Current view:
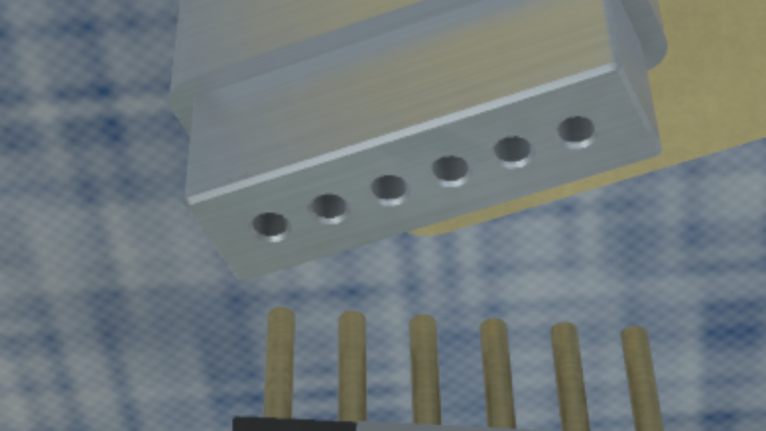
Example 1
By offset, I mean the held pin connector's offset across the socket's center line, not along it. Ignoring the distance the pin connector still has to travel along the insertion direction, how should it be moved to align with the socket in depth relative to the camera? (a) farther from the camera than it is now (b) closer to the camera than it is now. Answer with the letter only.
b

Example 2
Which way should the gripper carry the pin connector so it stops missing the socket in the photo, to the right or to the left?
It should carry it to the left.

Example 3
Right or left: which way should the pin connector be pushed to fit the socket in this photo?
It should be pushed to the left.

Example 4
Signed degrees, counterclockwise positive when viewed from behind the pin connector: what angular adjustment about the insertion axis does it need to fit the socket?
+28.5
